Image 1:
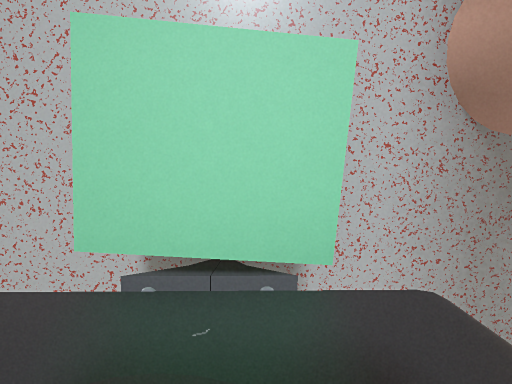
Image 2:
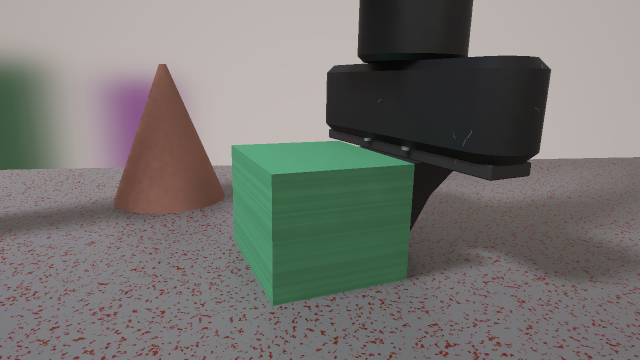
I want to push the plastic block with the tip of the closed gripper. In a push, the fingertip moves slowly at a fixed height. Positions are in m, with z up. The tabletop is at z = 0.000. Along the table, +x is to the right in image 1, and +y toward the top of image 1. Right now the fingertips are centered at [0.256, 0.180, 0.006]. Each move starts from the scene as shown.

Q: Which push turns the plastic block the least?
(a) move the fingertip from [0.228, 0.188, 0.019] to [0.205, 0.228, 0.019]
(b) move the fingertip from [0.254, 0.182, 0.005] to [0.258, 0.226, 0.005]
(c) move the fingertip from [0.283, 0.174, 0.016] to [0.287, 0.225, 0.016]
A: (b)

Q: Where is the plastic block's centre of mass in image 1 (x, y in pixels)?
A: [220, 150]

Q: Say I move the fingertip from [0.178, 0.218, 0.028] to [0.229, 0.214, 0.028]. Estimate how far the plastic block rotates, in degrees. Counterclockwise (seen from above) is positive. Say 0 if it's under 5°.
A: 12

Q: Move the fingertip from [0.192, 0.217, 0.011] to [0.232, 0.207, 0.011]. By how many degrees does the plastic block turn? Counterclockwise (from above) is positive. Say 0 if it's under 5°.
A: 23

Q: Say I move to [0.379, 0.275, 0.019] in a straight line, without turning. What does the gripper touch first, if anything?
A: The plastic block

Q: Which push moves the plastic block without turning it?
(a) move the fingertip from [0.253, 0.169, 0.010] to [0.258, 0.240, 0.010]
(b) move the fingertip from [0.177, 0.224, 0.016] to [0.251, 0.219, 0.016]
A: (a)
